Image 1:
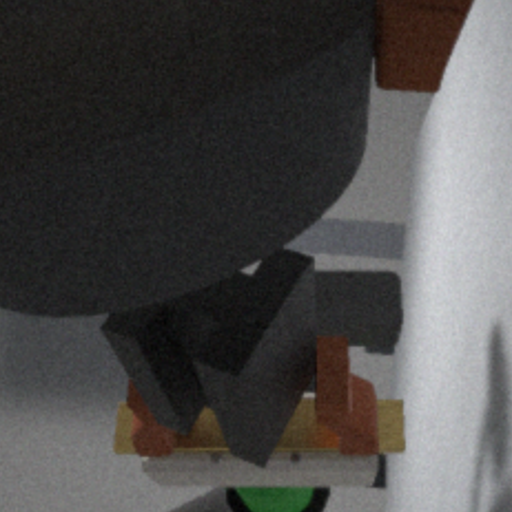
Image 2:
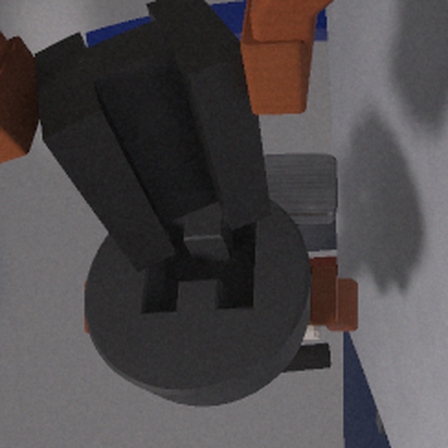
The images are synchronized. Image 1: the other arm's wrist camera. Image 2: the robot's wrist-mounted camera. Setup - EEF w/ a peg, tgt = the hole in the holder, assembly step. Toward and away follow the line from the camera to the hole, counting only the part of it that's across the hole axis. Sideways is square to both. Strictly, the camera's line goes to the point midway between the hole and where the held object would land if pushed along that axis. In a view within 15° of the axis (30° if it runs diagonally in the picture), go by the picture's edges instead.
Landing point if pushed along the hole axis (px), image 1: (170, 171)
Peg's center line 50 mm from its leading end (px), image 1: (235, 386)
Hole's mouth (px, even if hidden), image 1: (154, 165)
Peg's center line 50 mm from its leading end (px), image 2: (133, 68)
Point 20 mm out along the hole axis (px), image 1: (175, 229)
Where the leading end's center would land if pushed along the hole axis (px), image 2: (210, 251)
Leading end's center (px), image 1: (206, 288)
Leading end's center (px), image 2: (183, 193)
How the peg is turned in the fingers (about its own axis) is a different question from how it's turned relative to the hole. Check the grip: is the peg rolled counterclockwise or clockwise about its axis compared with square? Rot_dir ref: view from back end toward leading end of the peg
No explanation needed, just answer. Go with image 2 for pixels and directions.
Counterclockwise
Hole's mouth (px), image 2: (200, 257)
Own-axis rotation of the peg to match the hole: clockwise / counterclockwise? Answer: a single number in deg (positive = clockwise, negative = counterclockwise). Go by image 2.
+24
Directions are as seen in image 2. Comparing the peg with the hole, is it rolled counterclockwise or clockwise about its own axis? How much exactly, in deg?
Counterclockwise, 24 degrees
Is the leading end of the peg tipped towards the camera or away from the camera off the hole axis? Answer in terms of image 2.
Towards
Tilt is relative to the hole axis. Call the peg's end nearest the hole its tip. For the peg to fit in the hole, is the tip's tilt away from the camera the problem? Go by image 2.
No
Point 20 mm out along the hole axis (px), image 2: (187, 233)
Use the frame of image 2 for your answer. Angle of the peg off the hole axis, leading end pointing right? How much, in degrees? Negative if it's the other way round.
-2
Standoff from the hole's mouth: 41 mm
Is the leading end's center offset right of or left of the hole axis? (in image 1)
Right
